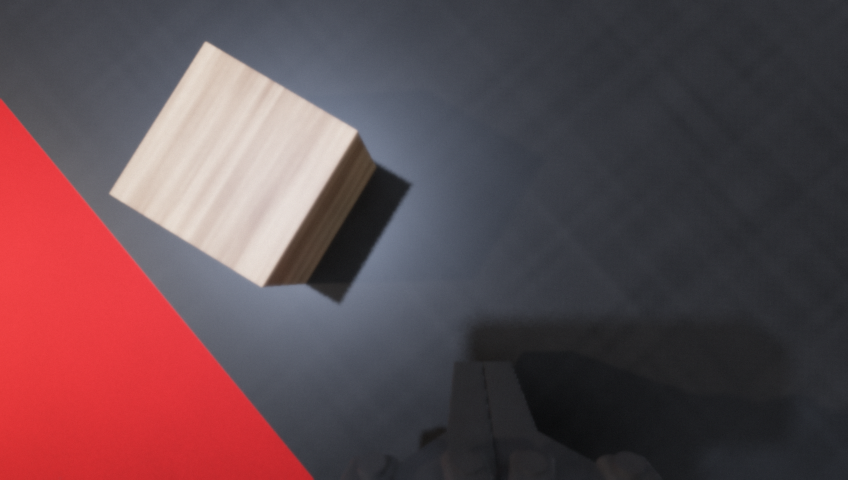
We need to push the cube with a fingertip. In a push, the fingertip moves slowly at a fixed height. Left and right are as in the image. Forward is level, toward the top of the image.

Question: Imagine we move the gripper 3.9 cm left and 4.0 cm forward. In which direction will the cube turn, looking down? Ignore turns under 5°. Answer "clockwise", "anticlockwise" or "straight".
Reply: straight

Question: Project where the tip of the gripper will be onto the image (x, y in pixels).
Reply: (306, 219)
